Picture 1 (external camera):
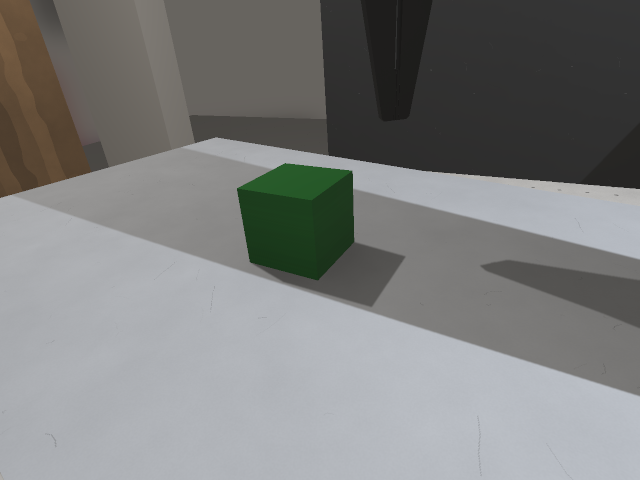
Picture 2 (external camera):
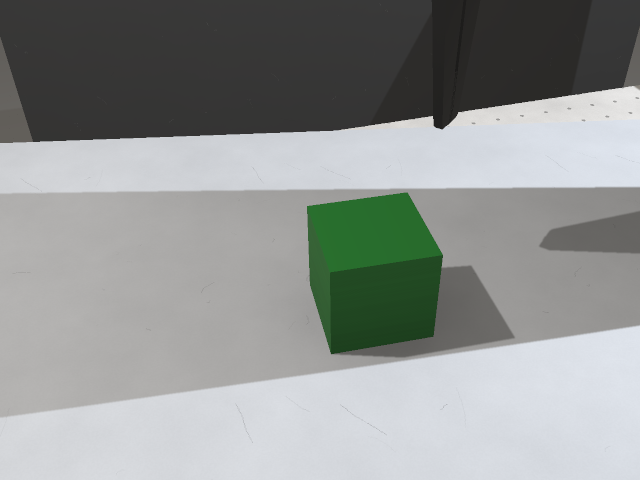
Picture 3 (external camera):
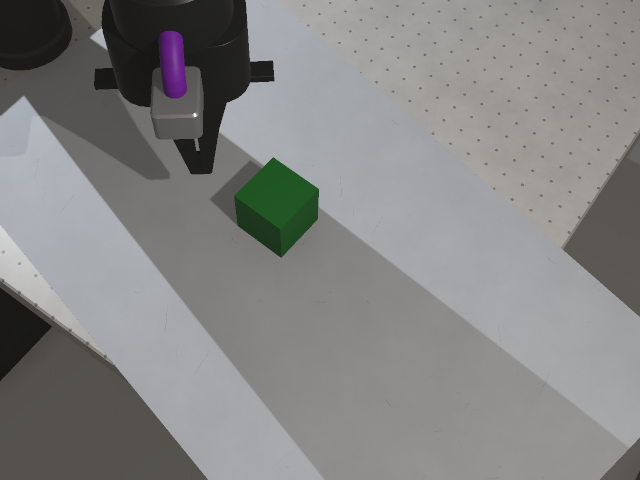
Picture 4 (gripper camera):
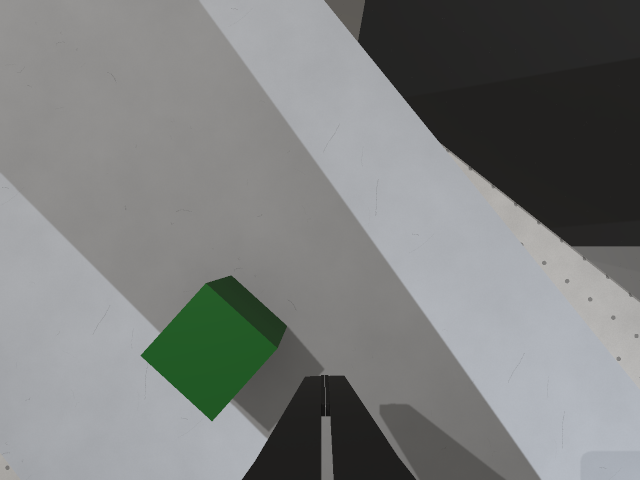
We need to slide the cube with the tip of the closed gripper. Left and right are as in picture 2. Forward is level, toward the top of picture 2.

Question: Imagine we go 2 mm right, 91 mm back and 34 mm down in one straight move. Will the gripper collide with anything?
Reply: No.
